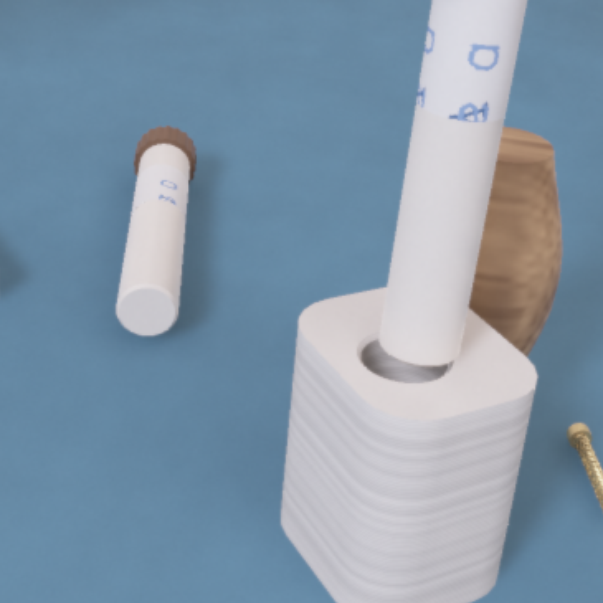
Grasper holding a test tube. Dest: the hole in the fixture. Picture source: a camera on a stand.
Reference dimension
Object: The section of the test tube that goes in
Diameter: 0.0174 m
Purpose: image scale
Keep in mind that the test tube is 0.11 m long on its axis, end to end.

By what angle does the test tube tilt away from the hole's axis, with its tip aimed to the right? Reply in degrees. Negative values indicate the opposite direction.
-1
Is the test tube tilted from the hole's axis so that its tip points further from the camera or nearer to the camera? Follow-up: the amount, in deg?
Nearer, 2 degrees
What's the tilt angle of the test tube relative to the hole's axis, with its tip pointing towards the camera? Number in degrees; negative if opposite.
+2
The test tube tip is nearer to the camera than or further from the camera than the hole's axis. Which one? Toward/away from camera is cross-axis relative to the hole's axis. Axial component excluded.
Further
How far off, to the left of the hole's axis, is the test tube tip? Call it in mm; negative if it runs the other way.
-3
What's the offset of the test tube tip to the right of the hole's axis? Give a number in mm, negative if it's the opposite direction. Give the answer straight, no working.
+3
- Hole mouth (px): [405, 355]
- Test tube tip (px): [418, 347]
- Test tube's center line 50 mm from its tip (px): [457, 128]
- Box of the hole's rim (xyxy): [361, 332, 448, 380]
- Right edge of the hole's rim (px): [448, 362]
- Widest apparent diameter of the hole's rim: 88 px
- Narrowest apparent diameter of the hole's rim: 47 px
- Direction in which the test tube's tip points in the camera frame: [-0.13, 0.89, 0.43]
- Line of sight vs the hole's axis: 58 degrees
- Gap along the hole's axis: 1 mm
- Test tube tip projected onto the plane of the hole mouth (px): [418, 349]
